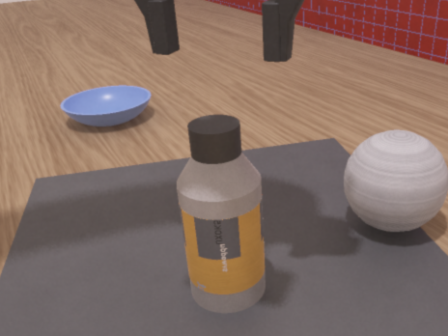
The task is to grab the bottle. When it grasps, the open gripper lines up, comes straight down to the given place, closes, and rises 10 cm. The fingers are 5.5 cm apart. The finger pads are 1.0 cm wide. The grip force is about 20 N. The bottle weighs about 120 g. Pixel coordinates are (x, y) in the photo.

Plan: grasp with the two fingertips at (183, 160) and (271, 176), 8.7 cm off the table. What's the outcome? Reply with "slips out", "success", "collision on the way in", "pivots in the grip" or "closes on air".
success
